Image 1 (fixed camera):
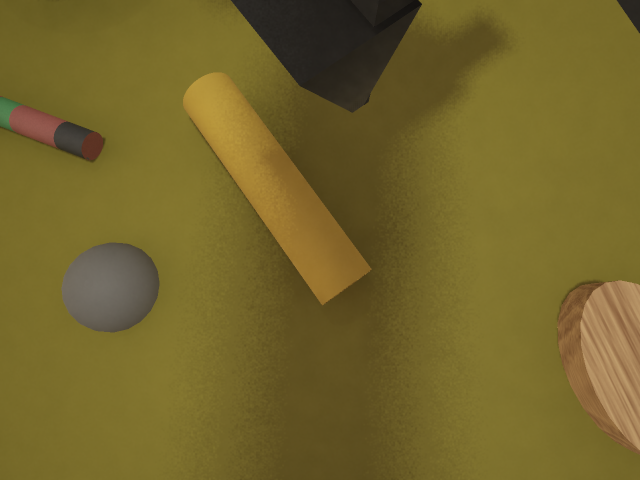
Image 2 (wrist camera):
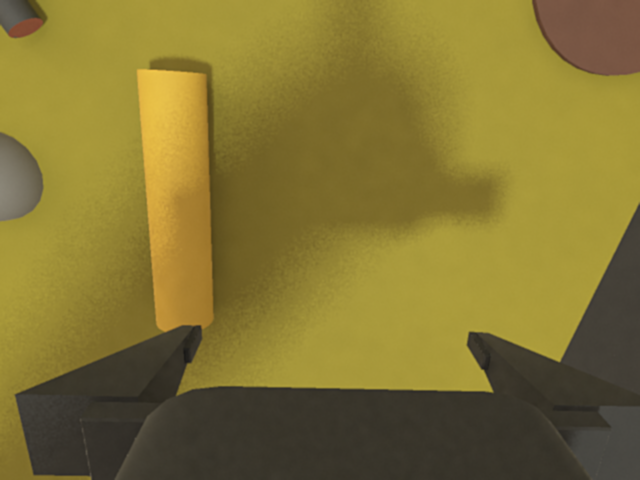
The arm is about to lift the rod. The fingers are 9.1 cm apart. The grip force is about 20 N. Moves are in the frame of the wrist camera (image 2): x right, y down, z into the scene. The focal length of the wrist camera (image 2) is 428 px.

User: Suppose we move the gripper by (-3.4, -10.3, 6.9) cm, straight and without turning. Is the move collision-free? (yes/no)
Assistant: no

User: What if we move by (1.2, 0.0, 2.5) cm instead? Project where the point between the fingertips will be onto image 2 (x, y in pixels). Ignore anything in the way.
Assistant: (364, 321)

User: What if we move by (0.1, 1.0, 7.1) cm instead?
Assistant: (332, 323)

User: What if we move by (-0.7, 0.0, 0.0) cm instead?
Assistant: (313, 336)

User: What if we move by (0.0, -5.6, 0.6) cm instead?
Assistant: (335, 174)

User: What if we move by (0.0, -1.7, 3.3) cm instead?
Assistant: (332, 278)

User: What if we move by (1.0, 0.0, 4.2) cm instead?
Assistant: (353, 313)

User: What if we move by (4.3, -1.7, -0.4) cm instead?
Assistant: (464, 286)
